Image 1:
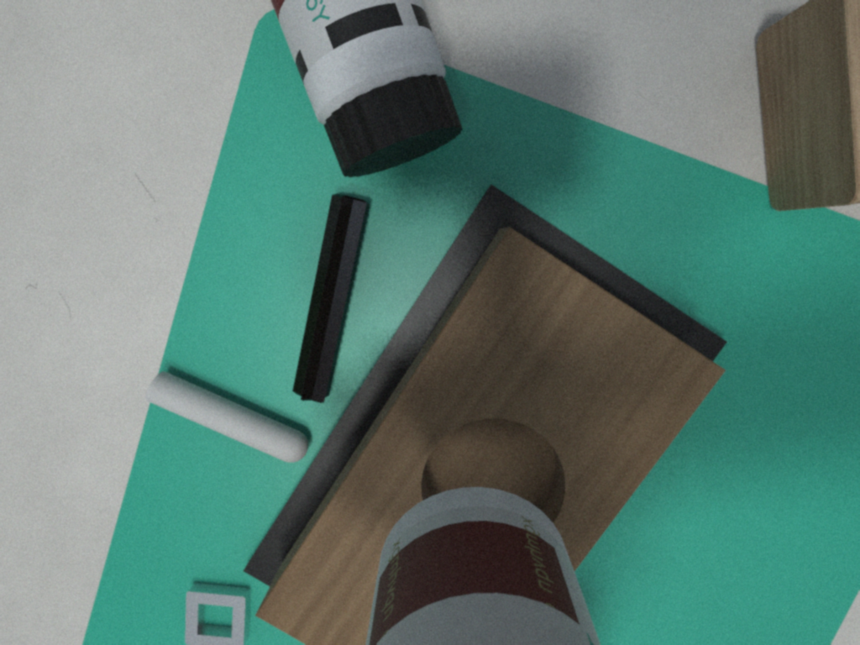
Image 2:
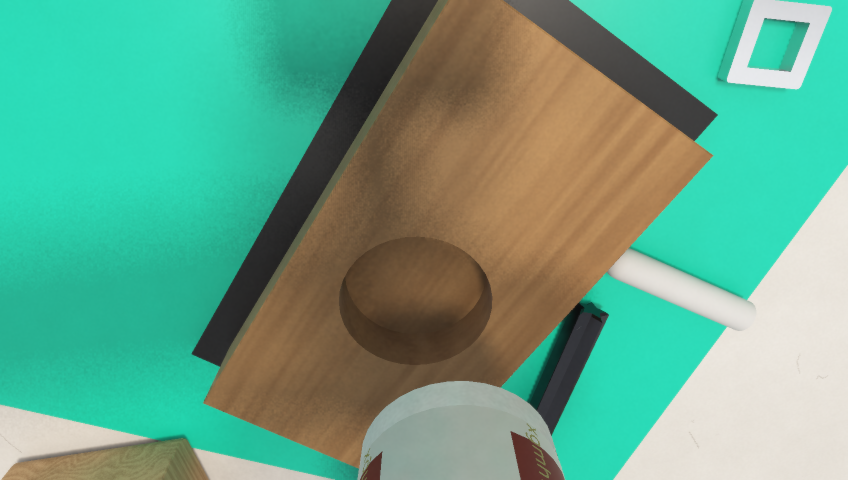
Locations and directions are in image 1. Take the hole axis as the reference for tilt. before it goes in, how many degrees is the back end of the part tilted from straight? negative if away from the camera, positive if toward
-4°

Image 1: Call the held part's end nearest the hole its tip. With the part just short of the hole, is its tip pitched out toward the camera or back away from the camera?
Out toward the camera

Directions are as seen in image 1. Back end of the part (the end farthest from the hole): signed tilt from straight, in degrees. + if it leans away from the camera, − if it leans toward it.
4°

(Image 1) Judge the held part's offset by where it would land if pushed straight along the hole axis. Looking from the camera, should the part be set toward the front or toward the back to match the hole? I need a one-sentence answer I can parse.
It should be set toward the back.

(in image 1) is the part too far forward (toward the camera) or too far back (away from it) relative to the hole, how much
too far forward, 5.1 mm

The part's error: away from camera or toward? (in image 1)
Toward the camera.

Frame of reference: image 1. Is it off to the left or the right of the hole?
left

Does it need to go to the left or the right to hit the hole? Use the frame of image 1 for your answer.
right
